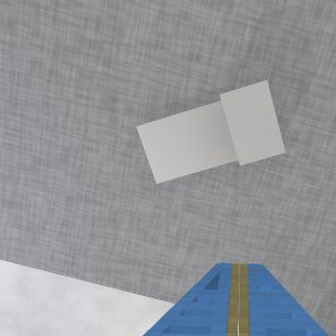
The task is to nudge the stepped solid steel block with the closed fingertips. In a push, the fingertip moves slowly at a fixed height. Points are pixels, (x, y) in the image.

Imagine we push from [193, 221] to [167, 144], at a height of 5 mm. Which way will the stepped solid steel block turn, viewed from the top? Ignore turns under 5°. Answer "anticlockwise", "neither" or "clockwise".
clockwise
